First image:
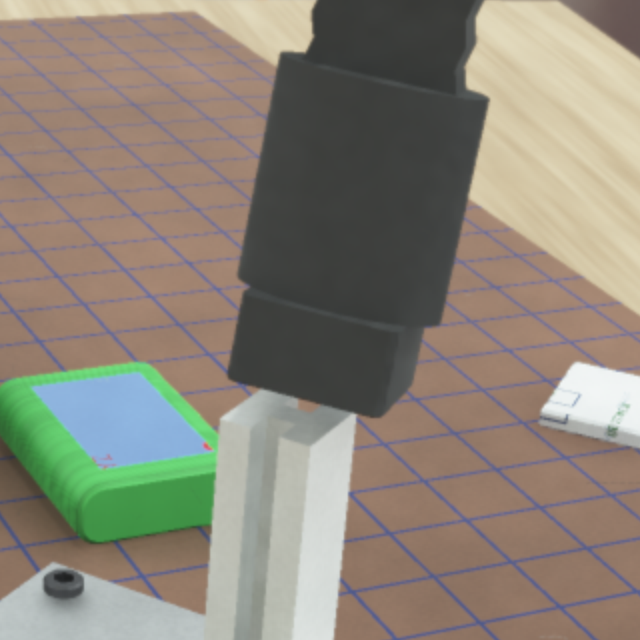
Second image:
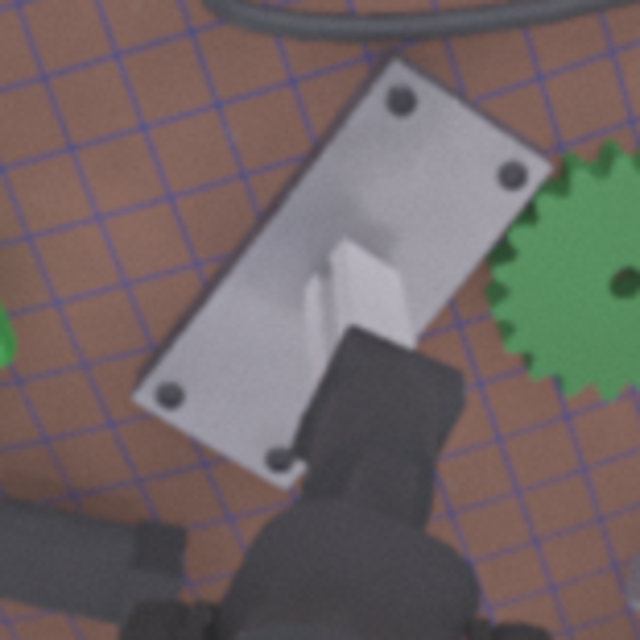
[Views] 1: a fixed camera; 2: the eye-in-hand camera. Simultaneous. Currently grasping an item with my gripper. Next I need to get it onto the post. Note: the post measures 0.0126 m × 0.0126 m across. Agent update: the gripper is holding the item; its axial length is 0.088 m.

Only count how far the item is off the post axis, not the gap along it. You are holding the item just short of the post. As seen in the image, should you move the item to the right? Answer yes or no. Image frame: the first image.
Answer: No
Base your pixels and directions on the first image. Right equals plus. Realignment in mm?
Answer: -4 mm
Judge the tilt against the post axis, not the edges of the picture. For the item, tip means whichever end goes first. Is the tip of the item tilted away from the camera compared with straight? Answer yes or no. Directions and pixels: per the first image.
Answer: no
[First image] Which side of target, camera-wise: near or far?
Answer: Near.
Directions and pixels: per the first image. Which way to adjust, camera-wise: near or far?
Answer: Far.
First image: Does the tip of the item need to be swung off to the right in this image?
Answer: Yes.
